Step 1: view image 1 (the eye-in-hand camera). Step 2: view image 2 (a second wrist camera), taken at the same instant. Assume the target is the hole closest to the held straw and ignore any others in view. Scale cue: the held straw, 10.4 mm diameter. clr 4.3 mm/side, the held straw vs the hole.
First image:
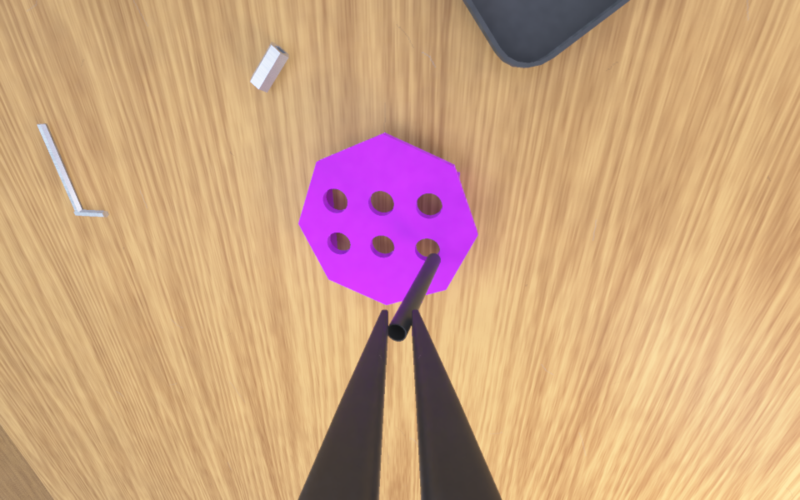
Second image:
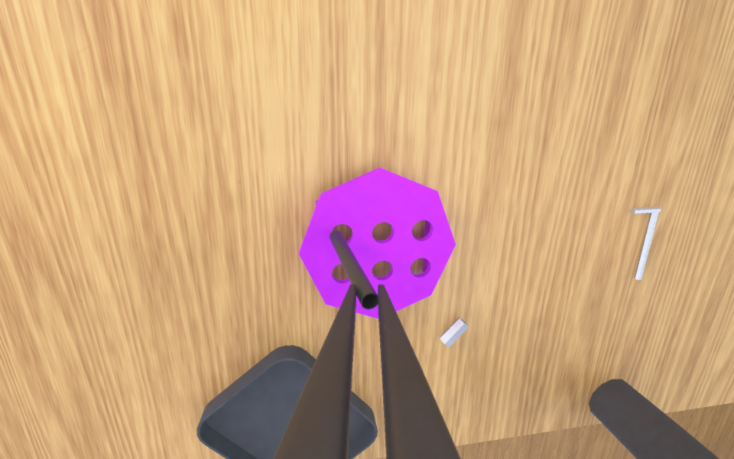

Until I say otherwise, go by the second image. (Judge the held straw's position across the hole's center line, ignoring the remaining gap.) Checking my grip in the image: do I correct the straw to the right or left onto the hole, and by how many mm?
Right, 5.2 mm
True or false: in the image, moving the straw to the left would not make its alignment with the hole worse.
False
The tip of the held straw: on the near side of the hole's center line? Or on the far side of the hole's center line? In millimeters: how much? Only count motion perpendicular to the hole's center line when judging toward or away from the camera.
near side, 3.8 mm
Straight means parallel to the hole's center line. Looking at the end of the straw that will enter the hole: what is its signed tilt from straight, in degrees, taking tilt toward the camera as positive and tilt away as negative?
5°
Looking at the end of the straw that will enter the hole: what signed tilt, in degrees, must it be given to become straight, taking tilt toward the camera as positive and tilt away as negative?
-5°
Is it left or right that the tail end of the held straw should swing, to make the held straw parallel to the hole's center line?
left
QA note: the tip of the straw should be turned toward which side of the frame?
Right
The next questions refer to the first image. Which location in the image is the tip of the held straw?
[433, 259]
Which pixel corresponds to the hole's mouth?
[427, 249]
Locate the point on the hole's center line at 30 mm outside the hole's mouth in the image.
[422, 269]
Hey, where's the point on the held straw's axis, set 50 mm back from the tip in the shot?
[417, 291]
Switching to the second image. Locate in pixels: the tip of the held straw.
[335, 236]
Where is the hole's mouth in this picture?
[342, 235]
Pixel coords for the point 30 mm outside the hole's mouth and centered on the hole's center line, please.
[345, 247]
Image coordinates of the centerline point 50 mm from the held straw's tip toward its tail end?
[350, 264]
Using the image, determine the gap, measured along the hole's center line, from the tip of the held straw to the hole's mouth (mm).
10.2 mm
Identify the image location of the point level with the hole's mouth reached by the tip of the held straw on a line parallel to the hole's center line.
[334, 232]
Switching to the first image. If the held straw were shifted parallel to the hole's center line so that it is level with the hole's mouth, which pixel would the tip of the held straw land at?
[435, 253]
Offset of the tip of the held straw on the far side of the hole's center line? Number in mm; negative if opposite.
1.7
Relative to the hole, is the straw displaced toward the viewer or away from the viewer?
Away from the viewer
